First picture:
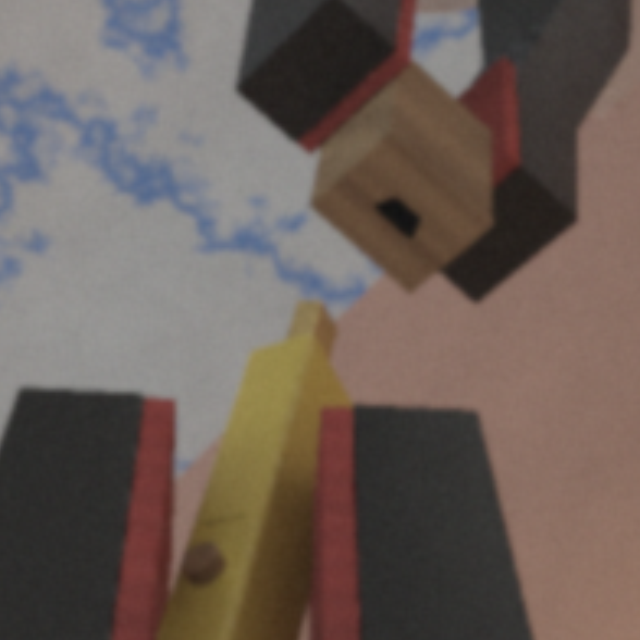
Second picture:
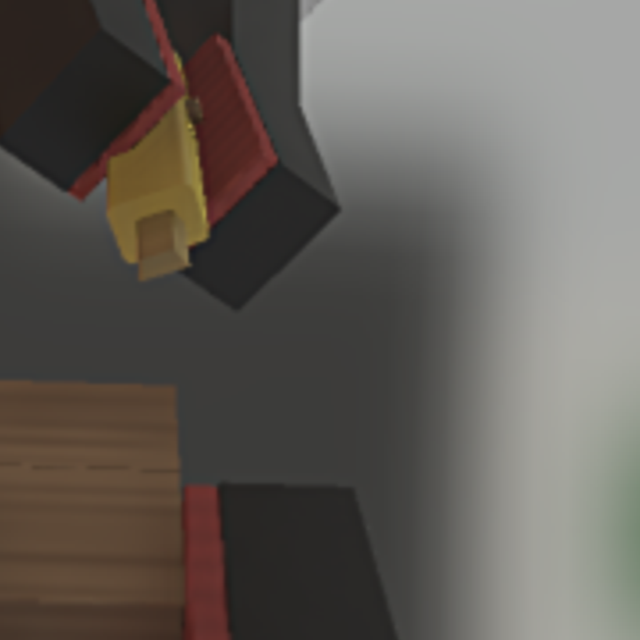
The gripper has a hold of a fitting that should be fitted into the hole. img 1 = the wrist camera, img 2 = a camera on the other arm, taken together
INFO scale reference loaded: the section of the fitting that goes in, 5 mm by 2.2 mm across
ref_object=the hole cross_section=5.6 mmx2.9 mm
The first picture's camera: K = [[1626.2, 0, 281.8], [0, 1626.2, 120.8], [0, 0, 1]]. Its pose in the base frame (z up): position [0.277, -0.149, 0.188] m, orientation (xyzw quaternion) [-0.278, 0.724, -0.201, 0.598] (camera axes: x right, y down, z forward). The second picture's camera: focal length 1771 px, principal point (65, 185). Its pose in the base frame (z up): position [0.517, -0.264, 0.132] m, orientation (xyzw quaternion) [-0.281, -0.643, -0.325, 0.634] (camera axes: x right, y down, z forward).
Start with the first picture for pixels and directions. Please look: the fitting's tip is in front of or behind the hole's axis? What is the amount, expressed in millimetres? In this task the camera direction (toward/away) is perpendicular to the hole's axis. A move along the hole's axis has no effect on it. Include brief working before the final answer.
The first picture: tip at (319, 317), hole at (400, 215)
The second picture: tip at (161, 264), hole at (74, 446)
Let g be the gap along the axis, d the offset away from the first picture's camera, and s the offset to the right in the first picture
s ≈ -6.5 mm
In the first picture it looks 9.9 mm out along the axis: 0.47 g + 0.88 d + 0.04 s = 9.9
In the second picture it looks 17.1 mm out along the axis: 0.62 g - 0.62 d + 0.48 s = 17.1
Solving: g = 28.8 mm, d = -3.8 mm
So: 3.8 mm in front
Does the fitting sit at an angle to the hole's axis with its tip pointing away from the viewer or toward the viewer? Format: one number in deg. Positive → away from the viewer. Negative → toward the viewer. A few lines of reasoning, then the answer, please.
Tip at (319, 317)
30 mm back along its center line: (252, 557)
If it were straight, that would be at (283, 531)
The difference has a component of 31.3 px away from the viewer
At about 10.69 px/mm, that's 31.3 / 10.69 = 2.9 mm
Its tail end leans asin(2.9 / 30) = 6° that way, so its tip points toward the viewer
So: -6
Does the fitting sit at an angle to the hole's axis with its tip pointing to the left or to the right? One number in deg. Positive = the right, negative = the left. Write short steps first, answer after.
Tip at (319, 317)
30 mm back along its center line: (252, 557)
If it were straight, that would be at (283, 531)
The difference has a component of 28.3 px to the left
At about 13.47 px/mm, that's 28.3 / 13.47 = 2.1 mm
Its tail end leans asin(2.1 / 30) = 4° that way, so its tip points to the right
So: 4
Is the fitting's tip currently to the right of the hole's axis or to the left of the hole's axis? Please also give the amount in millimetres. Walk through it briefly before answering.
Tip at (319, 317), hole at (400, 215)
Gap along the axis ≈ 28.7 mm
Pushed straight in, it lands at (343, 175)
Its miss has a component of 61.5 px to the left
Scale that way ≈ 9.39 px/mm
Offset = 61.5 / 9.39 = 6.5 mm
So: 6.5 mm left
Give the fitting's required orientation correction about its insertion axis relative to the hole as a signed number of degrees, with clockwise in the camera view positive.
-21°
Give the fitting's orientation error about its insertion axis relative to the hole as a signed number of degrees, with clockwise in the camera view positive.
21°
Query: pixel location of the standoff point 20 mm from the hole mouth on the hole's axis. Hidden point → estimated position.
(391, 313)
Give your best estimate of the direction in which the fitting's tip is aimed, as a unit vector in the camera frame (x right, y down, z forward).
[0.19, -0.49, 0.85]
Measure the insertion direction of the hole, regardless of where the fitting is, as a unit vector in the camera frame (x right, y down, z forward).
[0.11, -0.42, 0.90]
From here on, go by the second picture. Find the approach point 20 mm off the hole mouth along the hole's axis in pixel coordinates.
(79, 305)
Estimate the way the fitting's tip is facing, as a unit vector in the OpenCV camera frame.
[-0.02, 0.39, -0.92]
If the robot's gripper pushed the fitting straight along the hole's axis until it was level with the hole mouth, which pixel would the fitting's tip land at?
(169, 459)
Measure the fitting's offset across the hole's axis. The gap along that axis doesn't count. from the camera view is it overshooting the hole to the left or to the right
to the right
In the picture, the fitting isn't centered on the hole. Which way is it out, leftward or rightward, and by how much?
Rightward, 7.5 mm
